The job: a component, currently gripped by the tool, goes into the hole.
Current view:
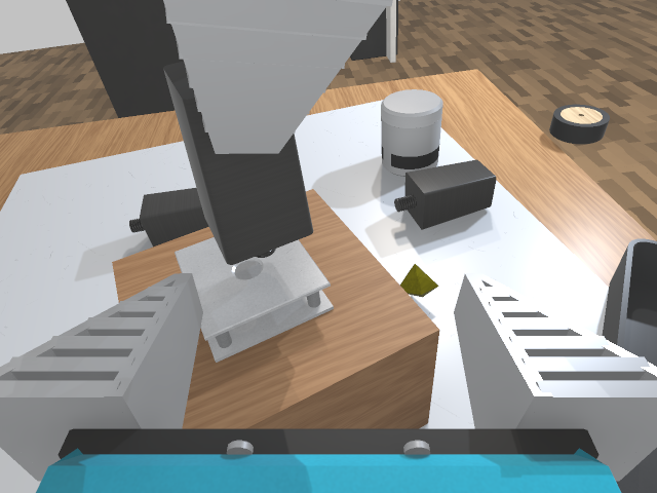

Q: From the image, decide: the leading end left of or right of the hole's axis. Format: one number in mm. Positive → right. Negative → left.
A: 7.7
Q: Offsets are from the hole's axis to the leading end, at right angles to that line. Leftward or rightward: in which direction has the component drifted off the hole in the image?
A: Rightward
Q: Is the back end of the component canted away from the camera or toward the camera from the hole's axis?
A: toward
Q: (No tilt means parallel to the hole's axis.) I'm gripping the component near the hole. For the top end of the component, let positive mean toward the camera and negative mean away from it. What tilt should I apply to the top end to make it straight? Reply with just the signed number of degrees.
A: -2
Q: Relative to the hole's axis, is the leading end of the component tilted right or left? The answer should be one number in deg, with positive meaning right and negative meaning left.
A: -1
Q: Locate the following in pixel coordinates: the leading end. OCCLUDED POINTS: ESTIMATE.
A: x=263, y=249
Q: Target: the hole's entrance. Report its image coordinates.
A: x=247, y=268
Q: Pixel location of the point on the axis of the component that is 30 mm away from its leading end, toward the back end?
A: x=247, y=183
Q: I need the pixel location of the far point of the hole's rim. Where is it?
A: x=245, y=259
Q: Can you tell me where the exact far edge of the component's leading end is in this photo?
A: x=260, y=241
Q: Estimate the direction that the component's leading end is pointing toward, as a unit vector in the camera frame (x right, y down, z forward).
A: [0.07, 0.72, 0.69]
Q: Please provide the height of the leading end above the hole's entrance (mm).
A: 7.1 mm
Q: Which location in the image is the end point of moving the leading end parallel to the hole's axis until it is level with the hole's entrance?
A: x=267, y=262
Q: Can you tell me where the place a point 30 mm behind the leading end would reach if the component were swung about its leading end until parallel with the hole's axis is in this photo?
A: x=245, y=182
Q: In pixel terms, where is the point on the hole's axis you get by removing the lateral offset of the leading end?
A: x=243, y=254
